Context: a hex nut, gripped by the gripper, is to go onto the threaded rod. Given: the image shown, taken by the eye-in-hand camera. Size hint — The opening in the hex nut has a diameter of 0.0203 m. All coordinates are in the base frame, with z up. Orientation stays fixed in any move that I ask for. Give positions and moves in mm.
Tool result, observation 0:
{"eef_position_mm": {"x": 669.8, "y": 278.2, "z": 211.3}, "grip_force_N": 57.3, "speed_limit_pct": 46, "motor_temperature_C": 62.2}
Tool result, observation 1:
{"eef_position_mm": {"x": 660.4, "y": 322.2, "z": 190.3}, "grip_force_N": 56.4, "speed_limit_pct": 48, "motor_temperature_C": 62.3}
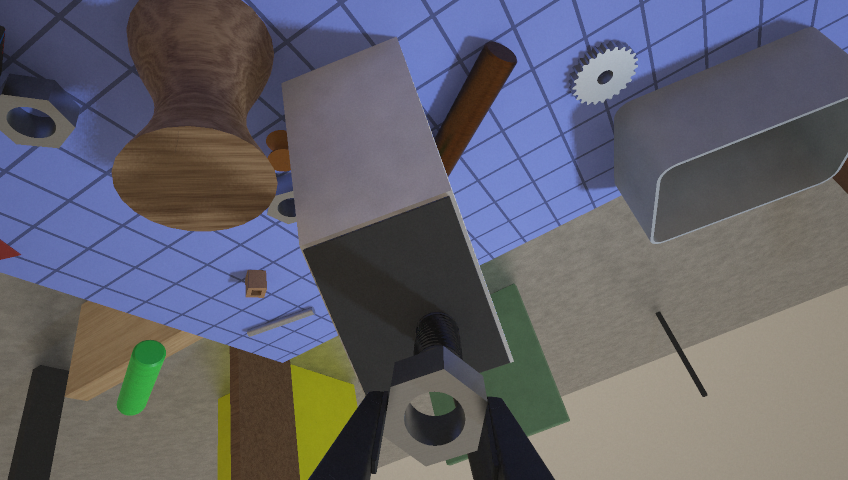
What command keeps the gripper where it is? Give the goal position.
{"x": 660.4, "y": 322.2, "z": 190.3}
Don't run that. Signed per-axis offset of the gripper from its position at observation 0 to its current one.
{"x": -9.4, "y": 44.0, "z": -21.0}
